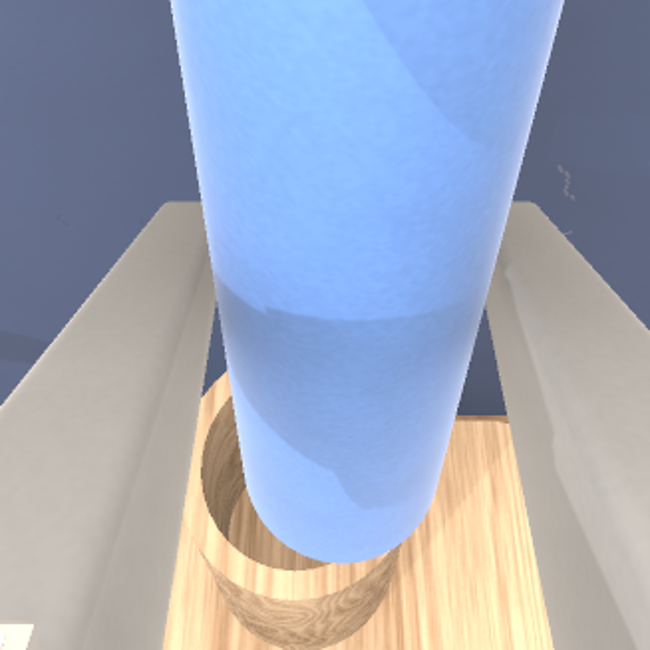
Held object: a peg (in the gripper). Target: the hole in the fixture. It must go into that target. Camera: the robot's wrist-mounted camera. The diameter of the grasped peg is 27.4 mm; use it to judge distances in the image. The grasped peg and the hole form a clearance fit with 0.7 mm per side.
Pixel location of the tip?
(341, 454)
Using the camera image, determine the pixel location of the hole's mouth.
(297, 460)
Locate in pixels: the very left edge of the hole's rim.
(201, 464)
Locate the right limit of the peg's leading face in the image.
(438, 450)
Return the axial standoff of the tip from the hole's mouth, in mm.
9.3 mm
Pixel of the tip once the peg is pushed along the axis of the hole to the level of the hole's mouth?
(340, 473)
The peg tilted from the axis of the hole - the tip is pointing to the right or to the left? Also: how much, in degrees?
Left, 0.7 degrees
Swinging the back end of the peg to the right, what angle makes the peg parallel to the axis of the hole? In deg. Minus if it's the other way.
-0.7
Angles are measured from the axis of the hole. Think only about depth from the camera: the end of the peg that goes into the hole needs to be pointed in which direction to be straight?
Away from the camera
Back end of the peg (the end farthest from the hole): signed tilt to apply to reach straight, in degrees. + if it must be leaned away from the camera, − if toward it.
-5.0°
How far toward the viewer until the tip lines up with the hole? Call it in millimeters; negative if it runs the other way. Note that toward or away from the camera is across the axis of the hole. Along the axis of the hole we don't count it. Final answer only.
-2.1
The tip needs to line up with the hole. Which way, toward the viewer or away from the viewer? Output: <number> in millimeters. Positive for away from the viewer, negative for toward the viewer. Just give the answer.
2.1
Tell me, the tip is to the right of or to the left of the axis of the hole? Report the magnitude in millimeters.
Right, 6.3 mm
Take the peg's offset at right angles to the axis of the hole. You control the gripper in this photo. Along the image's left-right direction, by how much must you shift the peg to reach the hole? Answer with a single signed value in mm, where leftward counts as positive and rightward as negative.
+6.3 mm
